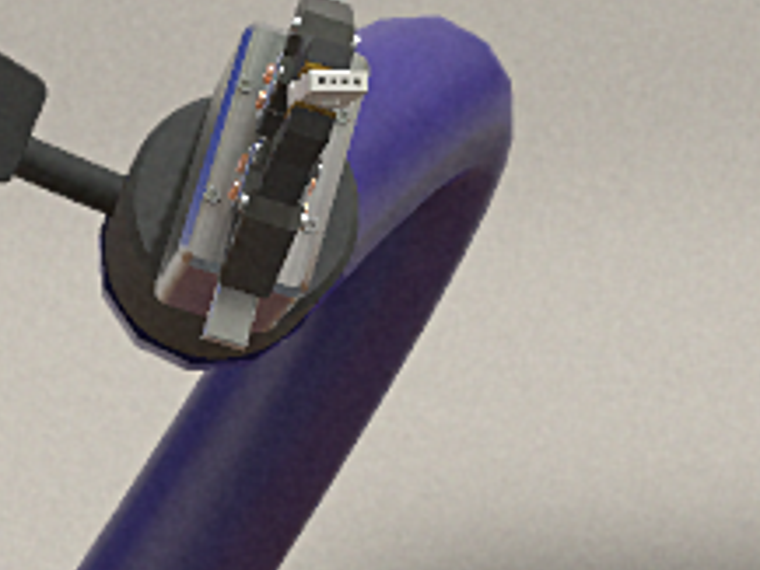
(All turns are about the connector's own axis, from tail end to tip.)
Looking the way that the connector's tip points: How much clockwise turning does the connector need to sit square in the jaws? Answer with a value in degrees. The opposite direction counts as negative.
-18
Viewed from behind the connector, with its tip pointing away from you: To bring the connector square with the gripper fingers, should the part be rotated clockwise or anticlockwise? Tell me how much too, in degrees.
18° anticlockwise
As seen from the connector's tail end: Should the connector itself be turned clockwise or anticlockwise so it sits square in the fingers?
Anticlockwise
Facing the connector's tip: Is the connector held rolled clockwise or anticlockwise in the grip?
Anticlockwise
